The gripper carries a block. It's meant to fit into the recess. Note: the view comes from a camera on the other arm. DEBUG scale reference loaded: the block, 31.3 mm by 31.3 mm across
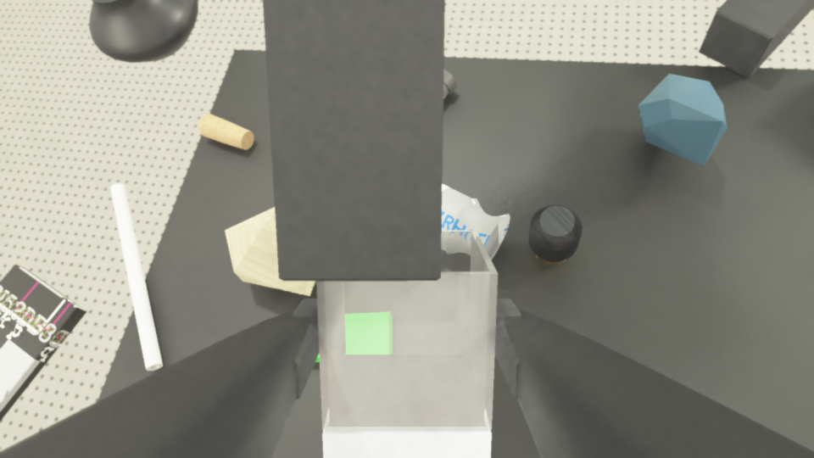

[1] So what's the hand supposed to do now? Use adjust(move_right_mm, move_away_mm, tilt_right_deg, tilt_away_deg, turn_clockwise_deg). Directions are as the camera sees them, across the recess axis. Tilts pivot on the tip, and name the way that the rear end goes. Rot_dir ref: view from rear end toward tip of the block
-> adjust(9.6, 8.3, 0, 0, 1)
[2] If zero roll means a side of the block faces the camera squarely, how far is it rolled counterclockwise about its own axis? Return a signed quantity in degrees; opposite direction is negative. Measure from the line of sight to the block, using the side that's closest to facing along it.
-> -4
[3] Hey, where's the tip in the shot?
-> (365, 259)
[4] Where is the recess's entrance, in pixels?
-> (407, 249)
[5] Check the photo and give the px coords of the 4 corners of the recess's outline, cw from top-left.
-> (342, 231), (471, 231), (489, 271), (324, 271)
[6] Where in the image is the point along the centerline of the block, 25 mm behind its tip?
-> (362, 145)
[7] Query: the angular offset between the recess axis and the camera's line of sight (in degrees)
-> 74
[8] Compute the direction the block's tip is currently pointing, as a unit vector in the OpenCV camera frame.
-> [0.00, 0.97, 0.24]
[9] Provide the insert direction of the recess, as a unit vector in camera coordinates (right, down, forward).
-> [0.00, 0.97, 0.24]
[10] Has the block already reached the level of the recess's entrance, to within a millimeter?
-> Yes
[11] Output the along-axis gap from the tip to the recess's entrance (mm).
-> 0
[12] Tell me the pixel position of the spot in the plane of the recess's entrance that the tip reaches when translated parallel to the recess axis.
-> (365, 259)
